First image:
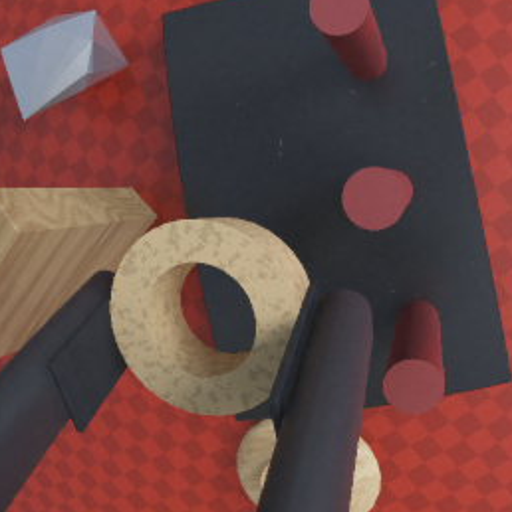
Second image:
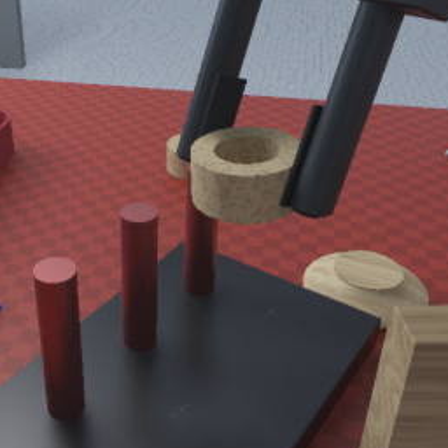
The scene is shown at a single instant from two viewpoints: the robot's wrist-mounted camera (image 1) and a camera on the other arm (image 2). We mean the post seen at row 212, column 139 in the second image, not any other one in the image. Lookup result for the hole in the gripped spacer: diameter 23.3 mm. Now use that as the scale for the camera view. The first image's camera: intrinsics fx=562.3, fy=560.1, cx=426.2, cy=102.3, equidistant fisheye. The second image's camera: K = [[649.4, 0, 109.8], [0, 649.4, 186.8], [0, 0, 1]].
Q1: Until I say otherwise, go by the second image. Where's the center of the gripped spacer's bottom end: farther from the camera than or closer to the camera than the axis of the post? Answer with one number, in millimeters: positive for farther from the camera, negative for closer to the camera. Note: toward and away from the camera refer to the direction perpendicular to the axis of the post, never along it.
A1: -4.2
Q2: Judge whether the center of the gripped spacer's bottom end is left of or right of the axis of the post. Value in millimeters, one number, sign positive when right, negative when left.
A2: +40.3
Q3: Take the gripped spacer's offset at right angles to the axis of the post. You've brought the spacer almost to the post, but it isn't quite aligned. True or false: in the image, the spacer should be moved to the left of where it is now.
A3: True
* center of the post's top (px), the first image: (373,198)
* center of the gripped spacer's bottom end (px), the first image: (227,304)
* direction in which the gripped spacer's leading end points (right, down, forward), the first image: [-0.05, 0.18, 0.98]
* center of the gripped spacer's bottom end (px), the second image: (246,195)
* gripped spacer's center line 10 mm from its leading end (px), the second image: (246,171)
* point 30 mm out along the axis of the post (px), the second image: (138,142)
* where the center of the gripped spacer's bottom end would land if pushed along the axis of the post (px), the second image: (244,222)
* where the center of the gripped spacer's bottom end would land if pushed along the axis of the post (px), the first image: (243,294)
